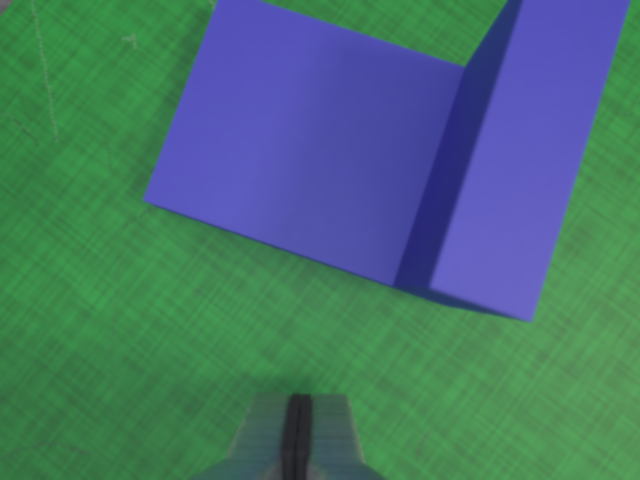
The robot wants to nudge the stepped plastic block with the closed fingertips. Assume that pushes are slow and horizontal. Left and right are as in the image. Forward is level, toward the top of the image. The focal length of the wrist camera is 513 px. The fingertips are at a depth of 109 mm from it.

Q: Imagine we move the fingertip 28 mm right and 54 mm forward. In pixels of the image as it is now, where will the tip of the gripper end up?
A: (426, 164)

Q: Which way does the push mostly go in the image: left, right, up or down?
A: up

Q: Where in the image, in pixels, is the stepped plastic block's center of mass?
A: (389, 155)

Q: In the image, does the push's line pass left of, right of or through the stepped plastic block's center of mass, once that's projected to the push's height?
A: Right of it

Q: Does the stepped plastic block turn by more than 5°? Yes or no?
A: Yes
